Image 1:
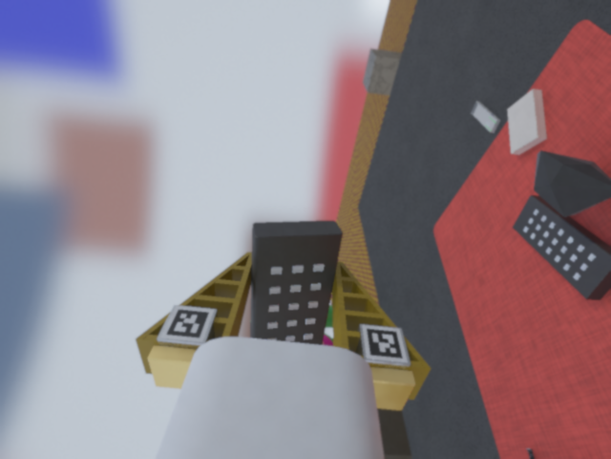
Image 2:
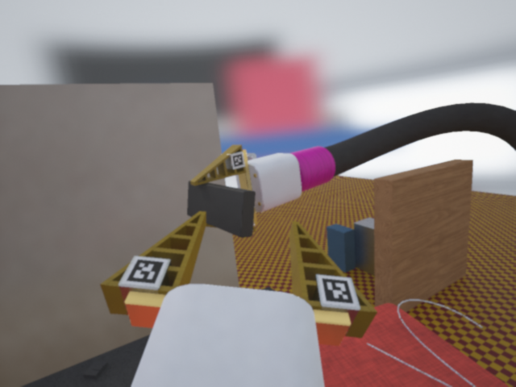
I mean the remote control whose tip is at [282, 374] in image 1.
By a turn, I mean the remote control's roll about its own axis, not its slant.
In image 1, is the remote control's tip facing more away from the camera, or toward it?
Away

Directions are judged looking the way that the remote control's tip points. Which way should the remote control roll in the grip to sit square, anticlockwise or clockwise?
Clockwise
